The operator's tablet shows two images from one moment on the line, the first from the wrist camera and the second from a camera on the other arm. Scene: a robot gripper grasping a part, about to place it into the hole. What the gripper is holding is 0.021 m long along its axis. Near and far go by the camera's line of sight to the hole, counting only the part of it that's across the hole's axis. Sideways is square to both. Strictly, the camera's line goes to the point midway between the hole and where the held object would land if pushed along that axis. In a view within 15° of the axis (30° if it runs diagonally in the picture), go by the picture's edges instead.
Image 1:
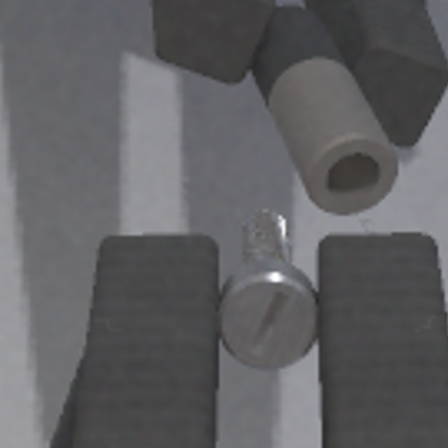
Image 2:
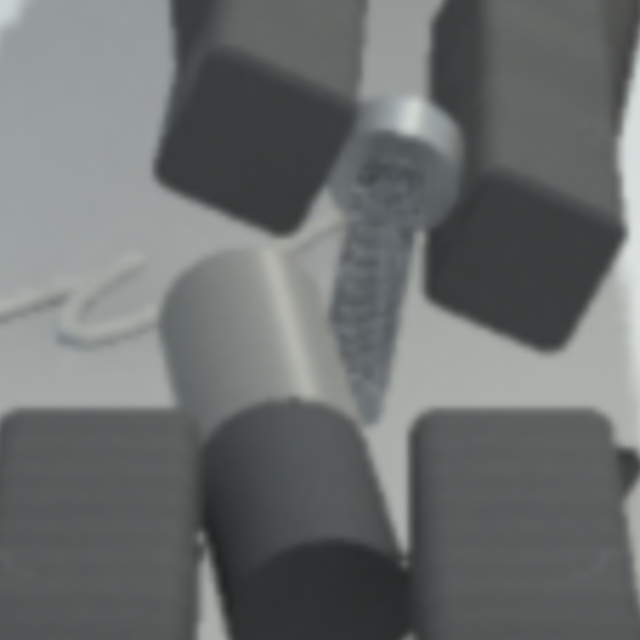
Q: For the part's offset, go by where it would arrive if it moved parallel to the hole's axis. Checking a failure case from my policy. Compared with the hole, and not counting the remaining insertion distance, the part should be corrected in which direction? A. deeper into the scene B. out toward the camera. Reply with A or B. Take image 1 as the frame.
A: B
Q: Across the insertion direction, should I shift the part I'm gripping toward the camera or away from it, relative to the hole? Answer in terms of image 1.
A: I should shift it toward the camera.
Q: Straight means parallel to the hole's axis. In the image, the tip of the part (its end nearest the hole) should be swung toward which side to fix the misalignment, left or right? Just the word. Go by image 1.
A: left
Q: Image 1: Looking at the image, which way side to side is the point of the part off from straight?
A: Right
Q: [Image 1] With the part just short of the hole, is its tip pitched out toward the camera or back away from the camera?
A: Back away from the camera
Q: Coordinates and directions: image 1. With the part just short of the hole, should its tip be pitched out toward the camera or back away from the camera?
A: Out toward the camera
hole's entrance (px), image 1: [353, 177]
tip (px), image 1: [265, 230]
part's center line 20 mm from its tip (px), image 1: [268, 317]
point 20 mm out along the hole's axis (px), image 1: [426, 319]
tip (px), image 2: [346, 405]
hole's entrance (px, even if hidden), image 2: [239, 314]
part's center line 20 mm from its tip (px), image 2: [396, 157]
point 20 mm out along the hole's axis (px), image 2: [186, 120]
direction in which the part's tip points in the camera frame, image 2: [-0.15, 0.61, -0.78]
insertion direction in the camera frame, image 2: [0.17, 0.47, -0.87]
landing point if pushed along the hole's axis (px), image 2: [349, 414]
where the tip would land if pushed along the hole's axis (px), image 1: [263, 225]
